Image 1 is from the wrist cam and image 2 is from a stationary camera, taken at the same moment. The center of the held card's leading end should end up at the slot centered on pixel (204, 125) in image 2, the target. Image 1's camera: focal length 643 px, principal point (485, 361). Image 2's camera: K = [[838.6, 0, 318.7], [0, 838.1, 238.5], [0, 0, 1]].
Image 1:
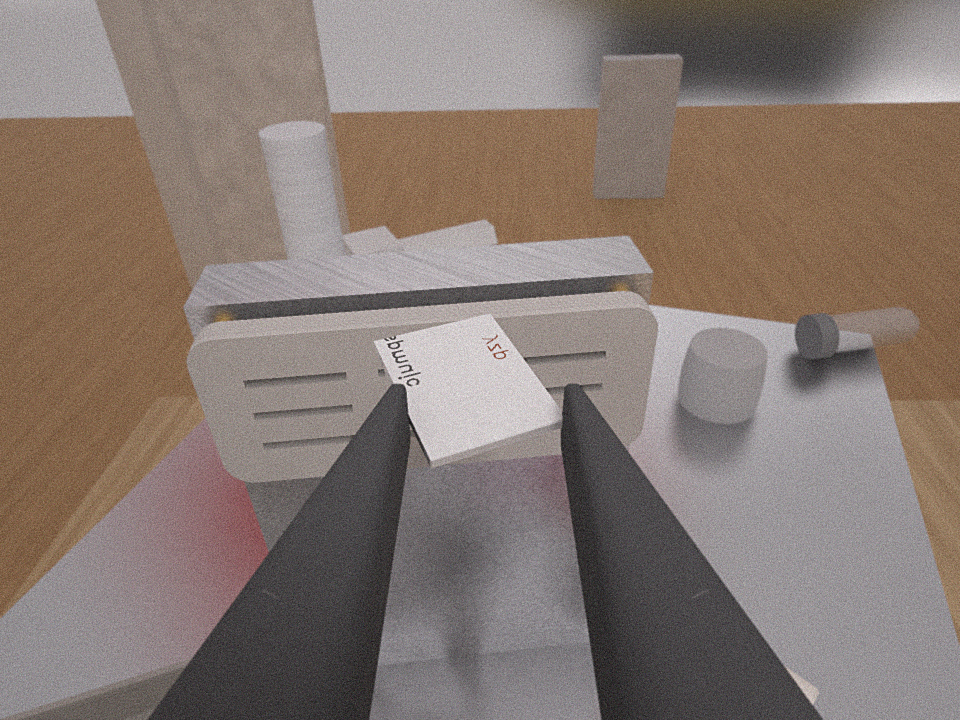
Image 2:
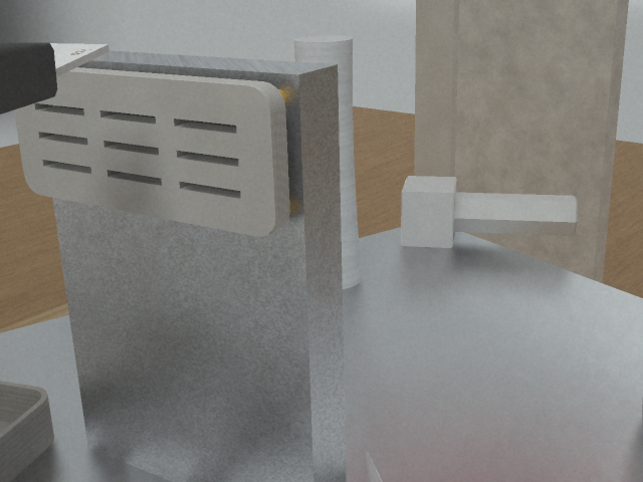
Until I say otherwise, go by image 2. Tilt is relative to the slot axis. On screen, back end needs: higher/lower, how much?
Higher, 9°
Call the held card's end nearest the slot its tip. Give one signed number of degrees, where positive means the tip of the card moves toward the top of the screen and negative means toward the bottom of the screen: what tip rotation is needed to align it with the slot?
-9
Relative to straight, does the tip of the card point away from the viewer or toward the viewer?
away
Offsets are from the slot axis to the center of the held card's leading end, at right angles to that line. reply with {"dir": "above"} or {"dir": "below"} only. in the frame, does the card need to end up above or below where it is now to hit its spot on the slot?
{"dir": "below"}
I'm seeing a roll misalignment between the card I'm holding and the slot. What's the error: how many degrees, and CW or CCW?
2° CW
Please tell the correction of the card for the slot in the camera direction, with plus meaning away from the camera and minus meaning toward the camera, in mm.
-23.5 mm
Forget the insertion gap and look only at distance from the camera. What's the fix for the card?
Move it toward the camera.
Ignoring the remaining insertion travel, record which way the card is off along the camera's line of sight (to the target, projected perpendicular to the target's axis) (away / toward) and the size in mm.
Away, 23.5 mm
